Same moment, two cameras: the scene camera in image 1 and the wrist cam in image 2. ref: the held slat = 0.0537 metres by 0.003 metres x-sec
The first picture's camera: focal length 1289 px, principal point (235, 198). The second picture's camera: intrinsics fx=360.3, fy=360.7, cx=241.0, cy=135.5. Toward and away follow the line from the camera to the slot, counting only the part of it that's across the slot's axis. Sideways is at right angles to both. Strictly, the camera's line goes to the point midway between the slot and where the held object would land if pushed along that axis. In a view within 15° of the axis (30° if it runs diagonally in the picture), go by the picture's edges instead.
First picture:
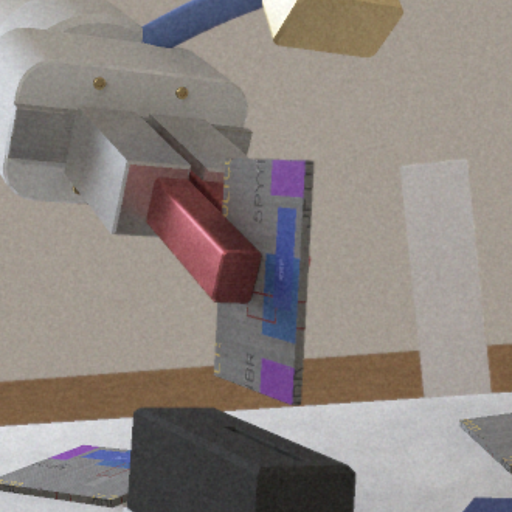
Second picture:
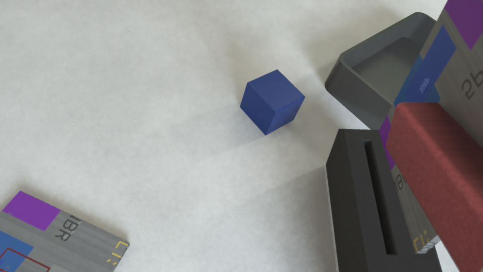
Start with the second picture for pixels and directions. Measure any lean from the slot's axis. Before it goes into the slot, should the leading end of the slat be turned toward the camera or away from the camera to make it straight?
away

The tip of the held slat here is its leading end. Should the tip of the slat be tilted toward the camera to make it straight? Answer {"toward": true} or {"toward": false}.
{"toward": false}

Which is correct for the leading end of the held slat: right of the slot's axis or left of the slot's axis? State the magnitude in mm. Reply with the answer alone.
5.1 mm right

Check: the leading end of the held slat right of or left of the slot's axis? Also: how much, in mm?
5.1 mm right

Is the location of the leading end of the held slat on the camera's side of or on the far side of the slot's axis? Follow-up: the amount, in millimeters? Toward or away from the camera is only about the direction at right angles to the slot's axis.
3.0 mm to the camera's side

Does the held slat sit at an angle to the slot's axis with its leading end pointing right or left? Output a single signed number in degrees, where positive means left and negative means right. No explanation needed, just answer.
0

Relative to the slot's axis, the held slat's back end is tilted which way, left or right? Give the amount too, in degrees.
0°
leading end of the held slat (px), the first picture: (254, 389)
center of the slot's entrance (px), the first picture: (265, 442)
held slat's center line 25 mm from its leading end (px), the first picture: (259, 307)
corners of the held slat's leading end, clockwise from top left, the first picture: (213, 375), (222, 375), (301, 405), (291, 405)
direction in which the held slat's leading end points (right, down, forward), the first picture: [-0.05, 1.00, 0.02]
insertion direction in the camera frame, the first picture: [-0.06, 1.00, -0.01]
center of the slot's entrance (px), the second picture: (377, 191)
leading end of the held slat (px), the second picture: (398, 185)
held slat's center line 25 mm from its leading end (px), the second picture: (426, 147)
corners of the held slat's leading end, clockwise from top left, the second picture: (378, 130), (385, 130), (424, 254), (415, 254)
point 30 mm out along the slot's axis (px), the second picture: (403, 151)
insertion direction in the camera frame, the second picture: [-0.01, 0.60, 0.80]
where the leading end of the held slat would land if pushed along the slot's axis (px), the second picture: (385, 203)
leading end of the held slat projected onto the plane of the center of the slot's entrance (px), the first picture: (251, 439)
